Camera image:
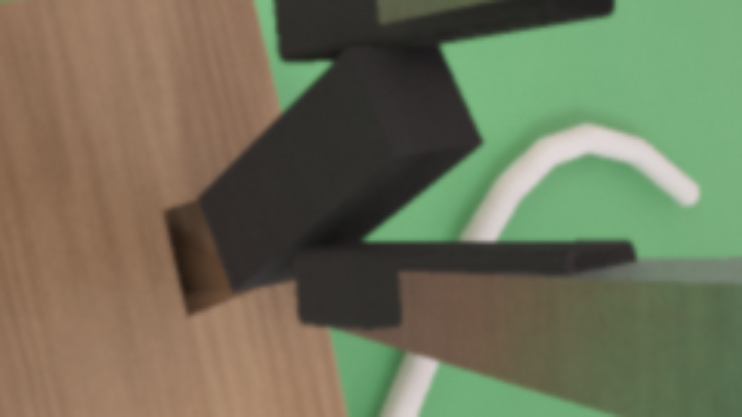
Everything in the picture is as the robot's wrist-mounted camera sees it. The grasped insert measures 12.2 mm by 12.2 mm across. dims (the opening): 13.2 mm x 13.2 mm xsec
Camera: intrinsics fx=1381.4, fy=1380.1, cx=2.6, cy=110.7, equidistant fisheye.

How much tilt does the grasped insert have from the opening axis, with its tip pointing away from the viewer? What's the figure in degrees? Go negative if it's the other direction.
13
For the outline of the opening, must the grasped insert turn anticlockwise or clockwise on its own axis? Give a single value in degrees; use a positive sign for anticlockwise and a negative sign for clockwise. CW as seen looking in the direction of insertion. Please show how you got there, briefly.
Across its tip, its midline runs from [240, 191] to [275, 284]
Matched to the opening, that would run from [233, 192] to [282, 282]
So it's rolled about 9° clockwise
Answer: 9
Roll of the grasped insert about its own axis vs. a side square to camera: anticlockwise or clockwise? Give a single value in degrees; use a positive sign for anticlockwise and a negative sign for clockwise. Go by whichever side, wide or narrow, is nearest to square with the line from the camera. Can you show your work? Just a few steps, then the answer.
Across its tip, its midline runs from [240, 191] to [275, 284]
Square to the camera, that would run from [223, 198] to [291, 276]
So it's rolled about 25° clockwise
Answer: -25
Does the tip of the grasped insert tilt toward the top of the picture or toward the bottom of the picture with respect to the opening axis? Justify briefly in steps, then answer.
Tip at [257, 237]
30 mm back along its center line: [397, 113]
If it were straight, that would be at [467, 213]
The difference has a component of 105.8 px toward the top of the picture
At about 9.82 px/mm, that's 105.8 / 9.82 = 10.8 mm
Its tail end leans asin(10.8 / 30) = 21° that way, so its tip points toward the bottom of the picture
Answer: Down
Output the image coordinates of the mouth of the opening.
[212, 250]
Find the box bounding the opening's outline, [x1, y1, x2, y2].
[162, 186, 259, 317]
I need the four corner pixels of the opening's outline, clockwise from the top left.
[162, 210], [236, 186], [259, 288], [187, 317]
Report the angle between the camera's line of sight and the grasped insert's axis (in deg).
39
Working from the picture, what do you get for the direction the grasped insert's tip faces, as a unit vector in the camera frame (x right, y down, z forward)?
[-0.33, 0.49, 0.81]
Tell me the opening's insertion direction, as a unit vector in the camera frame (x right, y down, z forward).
[-0.59, 0.14, 0.79]
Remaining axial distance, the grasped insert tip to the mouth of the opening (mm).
7.8 mm
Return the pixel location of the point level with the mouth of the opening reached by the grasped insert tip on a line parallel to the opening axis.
[211, 242]
